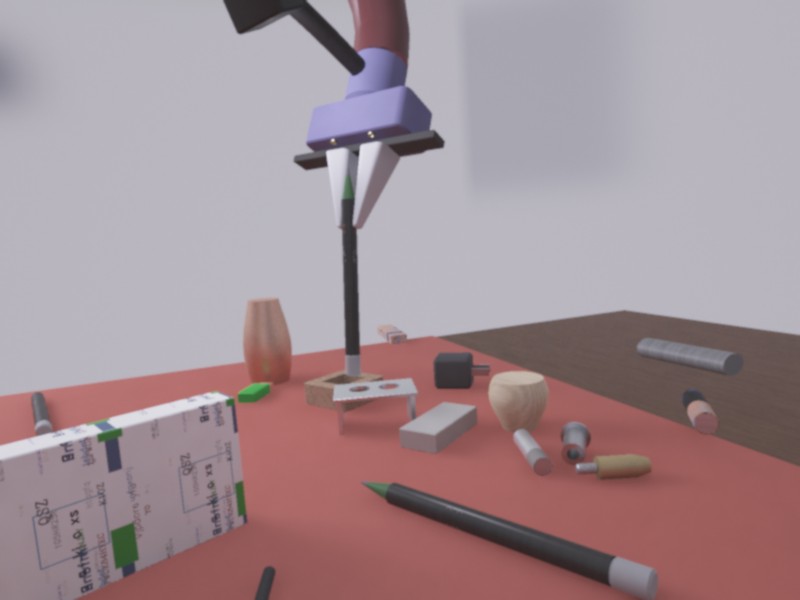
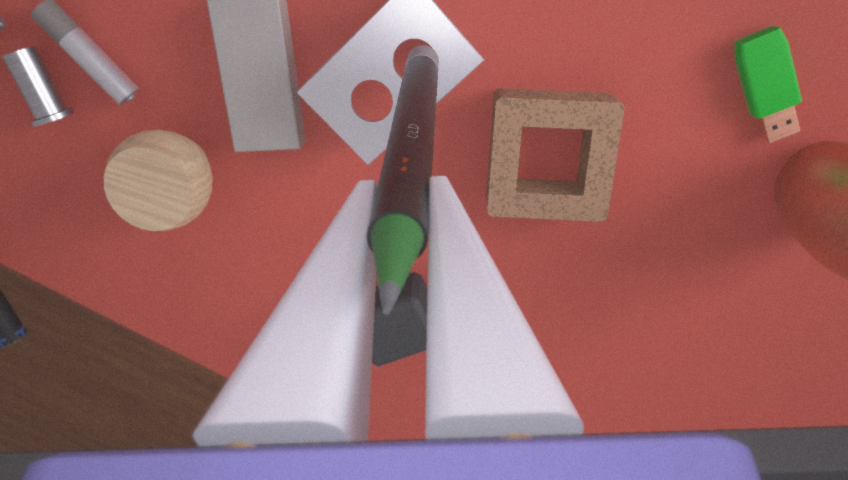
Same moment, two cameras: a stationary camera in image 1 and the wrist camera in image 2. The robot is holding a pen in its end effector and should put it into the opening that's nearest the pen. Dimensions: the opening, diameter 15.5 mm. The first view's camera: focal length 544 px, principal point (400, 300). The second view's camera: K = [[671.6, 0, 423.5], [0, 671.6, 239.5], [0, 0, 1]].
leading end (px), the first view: (353, 375)
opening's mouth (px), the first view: (359, 388)
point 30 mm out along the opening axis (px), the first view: (356, 348)
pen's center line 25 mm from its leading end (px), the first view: (352, 340)
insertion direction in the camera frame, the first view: [0.07, 0.99, 0.12]
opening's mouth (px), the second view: (414, 60)
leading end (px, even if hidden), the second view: (422, 60)
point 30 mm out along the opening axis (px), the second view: (409, 76)
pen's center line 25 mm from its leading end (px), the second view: (419, 81)
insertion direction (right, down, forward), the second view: [0.04, -0.41, 0.91]
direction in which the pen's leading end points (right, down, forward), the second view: [0.03, -0.48, 0.88]
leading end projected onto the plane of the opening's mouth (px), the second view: (424, 56)
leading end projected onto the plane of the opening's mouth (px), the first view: (354, 388)
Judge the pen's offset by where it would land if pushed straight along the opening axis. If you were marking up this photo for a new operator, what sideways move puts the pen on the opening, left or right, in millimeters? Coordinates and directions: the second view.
Left, 3.5 mm
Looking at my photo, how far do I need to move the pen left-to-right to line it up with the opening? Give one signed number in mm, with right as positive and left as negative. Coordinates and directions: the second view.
-3.5 mm
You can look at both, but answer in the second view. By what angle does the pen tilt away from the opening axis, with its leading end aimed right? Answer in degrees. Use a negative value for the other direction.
-1
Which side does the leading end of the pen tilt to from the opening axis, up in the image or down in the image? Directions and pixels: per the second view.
up
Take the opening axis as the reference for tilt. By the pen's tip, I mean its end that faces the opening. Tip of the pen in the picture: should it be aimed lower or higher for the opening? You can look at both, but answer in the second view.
lower
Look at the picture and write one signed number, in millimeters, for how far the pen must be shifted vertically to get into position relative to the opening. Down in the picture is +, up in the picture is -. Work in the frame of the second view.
+1.7 mm
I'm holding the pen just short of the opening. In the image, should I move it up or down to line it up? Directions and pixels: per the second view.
down
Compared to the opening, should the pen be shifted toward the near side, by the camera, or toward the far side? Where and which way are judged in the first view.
Toward the near side, 1.1 mm.
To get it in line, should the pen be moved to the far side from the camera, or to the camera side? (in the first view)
To the camera side, 1.1 mm.
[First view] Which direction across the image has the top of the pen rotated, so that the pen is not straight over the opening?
Right
